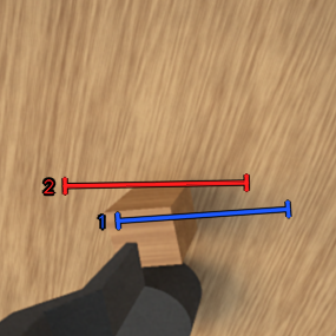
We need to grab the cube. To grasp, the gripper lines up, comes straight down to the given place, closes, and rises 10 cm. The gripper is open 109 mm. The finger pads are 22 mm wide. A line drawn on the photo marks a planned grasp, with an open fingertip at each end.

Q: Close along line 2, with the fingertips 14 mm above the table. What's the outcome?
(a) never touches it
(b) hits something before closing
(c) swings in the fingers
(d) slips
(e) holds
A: e
